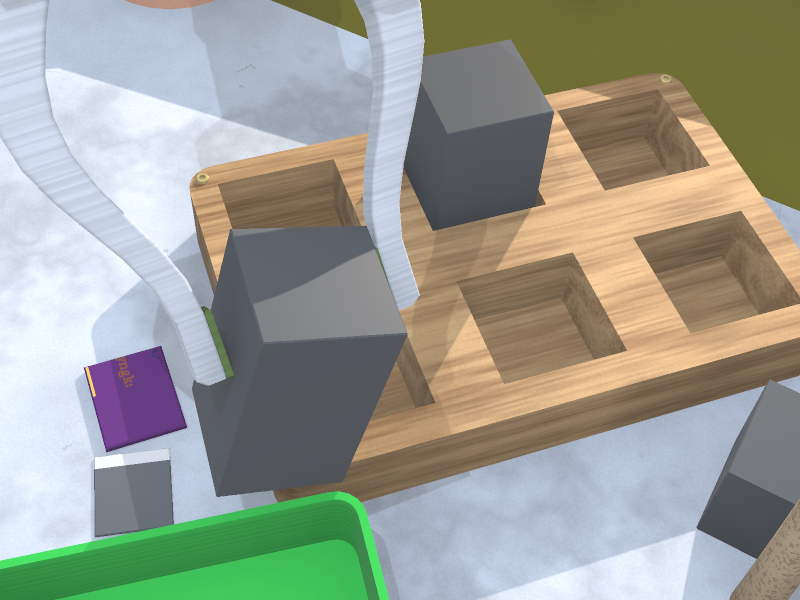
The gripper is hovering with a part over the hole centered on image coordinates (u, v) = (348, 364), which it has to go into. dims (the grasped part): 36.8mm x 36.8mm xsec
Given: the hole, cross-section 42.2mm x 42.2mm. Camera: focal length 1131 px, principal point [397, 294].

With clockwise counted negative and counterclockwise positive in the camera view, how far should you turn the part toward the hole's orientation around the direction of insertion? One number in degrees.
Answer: +2°
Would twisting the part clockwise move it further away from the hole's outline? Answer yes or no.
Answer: Yes
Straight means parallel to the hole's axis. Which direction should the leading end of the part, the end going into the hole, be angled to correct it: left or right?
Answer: right
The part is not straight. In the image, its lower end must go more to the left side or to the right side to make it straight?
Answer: right
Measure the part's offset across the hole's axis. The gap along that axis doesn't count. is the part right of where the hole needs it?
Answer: no
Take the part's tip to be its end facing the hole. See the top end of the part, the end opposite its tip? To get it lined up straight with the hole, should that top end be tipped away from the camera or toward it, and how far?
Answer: Toward the camera, 4 degrees.
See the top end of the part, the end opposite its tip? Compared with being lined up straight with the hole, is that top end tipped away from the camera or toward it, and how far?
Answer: Away from the camera, 4 degrees.
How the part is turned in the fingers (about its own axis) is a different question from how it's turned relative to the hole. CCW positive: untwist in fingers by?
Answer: +10°
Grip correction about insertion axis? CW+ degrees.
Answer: -10°
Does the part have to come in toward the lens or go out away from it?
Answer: out
